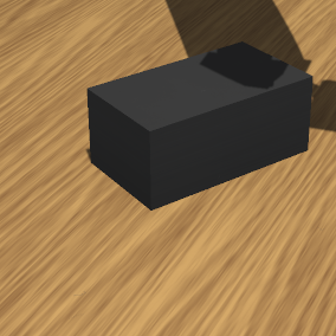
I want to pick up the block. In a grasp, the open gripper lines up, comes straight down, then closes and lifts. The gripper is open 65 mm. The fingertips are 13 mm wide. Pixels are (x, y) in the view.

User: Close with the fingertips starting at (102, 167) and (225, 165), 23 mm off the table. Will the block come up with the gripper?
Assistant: No.
